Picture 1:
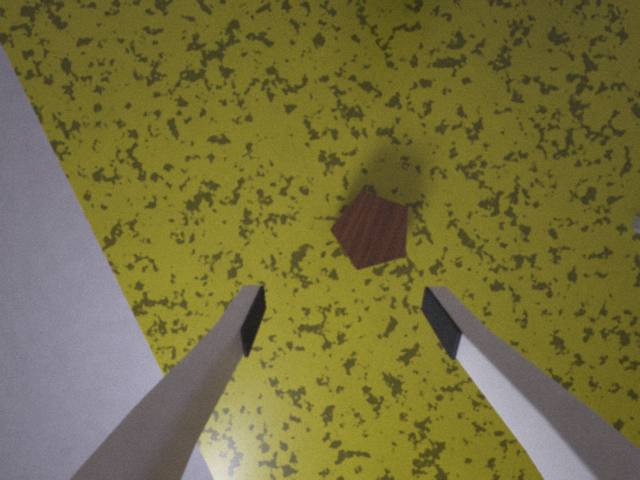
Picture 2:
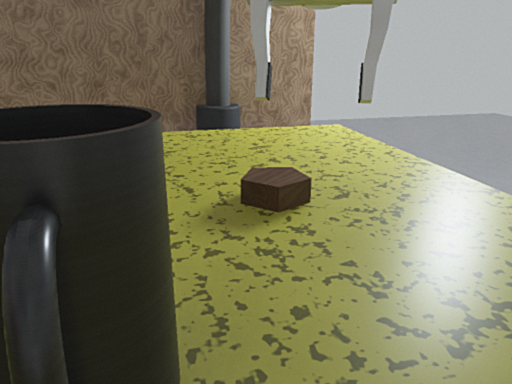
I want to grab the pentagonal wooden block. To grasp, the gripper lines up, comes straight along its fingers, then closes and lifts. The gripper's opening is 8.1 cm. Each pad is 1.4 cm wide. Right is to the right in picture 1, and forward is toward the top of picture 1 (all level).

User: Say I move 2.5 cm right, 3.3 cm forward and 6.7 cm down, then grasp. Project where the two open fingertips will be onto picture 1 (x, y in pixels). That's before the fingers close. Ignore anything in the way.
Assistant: (317, 234) and (419, 234)

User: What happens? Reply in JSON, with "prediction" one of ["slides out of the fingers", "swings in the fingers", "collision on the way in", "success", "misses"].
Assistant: {"prediction": "success"}

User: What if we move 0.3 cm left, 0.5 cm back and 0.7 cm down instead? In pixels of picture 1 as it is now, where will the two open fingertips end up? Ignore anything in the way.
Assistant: (262, 301) and (411, 303)

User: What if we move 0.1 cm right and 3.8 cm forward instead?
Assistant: (268, 223) and (425, 223)
